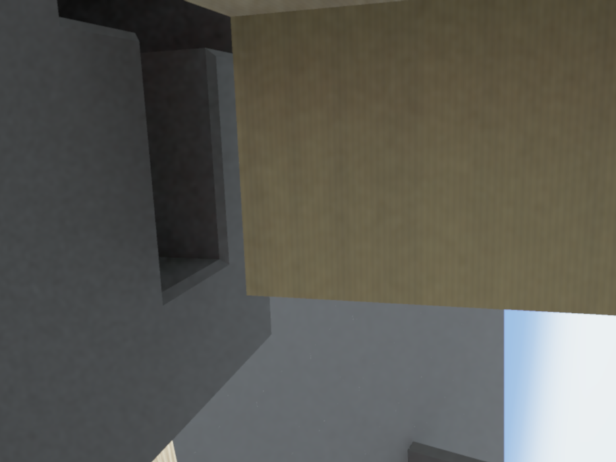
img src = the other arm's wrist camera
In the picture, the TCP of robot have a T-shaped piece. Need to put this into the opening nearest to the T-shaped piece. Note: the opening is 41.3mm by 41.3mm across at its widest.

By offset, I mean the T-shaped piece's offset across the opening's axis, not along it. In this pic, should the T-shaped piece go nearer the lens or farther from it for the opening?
Farther
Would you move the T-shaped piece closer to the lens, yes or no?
No
